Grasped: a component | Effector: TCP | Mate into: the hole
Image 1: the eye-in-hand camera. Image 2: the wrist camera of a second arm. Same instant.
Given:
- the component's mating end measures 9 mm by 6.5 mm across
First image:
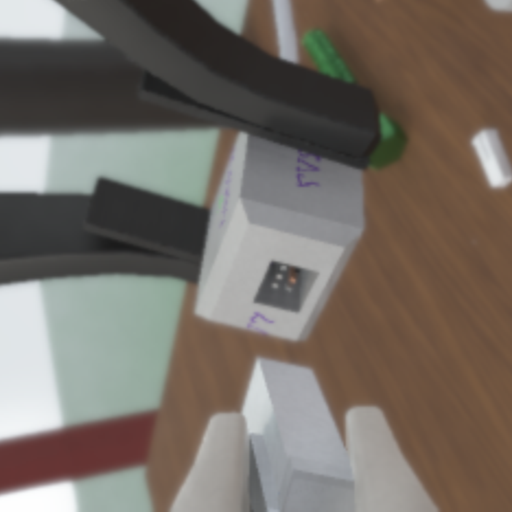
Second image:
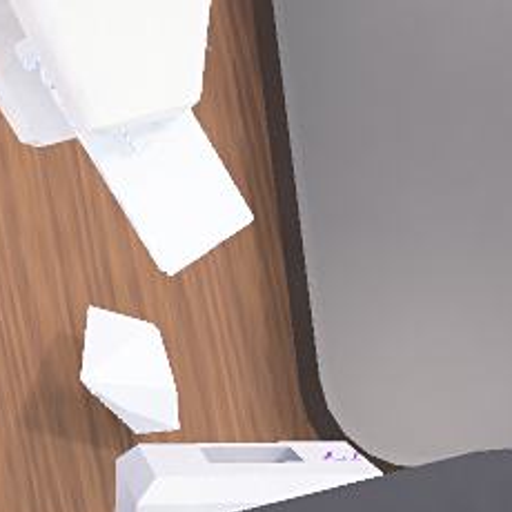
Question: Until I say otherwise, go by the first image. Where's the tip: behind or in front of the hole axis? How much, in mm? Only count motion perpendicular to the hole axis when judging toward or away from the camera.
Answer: in front, 5.8 mm

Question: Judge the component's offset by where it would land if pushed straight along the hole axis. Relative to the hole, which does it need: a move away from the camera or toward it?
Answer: away

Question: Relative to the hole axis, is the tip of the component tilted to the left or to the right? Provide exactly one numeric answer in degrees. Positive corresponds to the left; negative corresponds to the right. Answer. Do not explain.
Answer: 11

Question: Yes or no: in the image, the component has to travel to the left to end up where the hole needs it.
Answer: No

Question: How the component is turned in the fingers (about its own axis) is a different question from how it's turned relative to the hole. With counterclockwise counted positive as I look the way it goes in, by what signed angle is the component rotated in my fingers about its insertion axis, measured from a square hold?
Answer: -19°

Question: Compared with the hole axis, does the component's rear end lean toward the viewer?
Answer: yes

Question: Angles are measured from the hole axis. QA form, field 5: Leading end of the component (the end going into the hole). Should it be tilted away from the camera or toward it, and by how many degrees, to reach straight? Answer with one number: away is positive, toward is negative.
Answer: -32°

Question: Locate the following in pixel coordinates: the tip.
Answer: x=273, y=400

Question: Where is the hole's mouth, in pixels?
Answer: x=285, y=287

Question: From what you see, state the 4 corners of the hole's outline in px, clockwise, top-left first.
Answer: x=271, y=260, x=319, y=272, x=299, y=313, x=252, y=302

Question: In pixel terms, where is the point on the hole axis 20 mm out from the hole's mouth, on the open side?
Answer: x=276, y=429

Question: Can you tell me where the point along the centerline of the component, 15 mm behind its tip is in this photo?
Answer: x=297, y=478

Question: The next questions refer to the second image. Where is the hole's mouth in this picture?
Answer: x=250, y=454

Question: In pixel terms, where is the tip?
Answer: x=207, y=246

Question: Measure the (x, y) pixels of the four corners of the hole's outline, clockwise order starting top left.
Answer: x=197, y=447, x=289, y=445, x=306, y=462, x=210, y=463

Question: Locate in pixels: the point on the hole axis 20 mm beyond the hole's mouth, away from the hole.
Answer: x=260, y=244

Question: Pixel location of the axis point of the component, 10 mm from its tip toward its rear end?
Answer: x=148, y=149

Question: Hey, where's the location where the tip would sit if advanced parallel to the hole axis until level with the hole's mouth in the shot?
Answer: x=199, y=460

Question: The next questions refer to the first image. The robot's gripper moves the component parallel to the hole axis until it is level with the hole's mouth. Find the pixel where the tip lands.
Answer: x=282, y=259

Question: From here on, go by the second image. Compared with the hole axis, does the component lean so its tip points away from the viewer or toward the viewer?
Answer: away

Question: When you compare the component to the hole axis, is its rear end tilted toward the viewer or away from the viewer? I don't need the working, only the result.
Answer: toward
